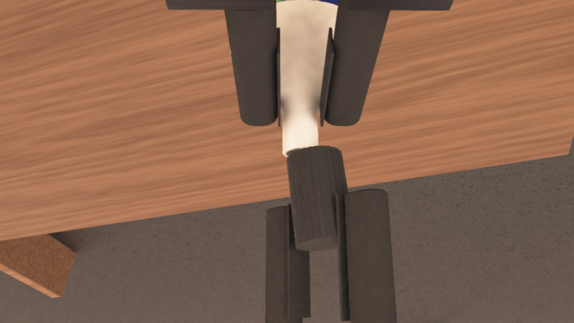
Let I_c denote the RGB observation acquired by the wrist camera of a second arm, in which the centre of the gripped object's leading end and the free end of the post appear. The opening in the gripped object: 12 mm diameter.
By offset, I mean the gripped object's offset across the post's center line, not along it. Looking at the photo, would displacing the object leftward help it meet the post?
Yes
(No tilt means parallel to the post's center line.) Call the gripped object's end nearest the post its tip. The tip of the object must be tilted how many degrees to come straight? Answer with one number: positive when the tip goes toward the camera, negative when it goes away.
+6°
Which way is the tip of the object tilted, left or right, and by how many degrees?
Left, 6 degrees
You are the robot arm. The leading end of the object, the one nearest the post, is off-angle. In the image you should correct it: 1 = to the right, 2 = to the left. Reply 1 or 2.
1
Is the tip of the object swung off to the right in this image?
No.
